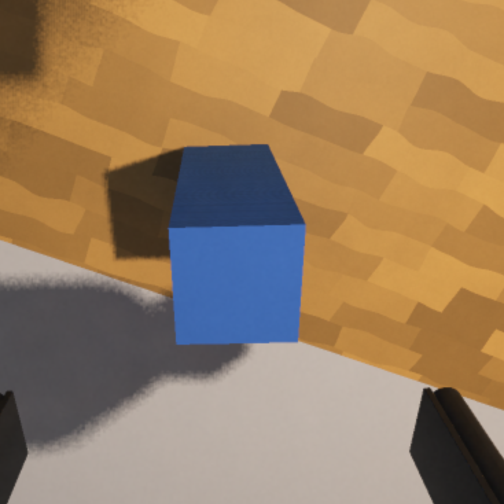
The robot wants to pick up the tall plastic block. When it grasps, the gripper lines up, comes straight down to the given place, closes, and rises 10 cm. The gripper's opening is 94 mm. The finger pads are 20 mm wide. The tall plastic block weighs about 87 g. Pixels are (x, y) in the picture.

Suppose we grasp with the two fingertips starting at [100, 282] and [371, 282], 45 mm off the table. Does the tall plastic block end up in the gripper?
Yes.
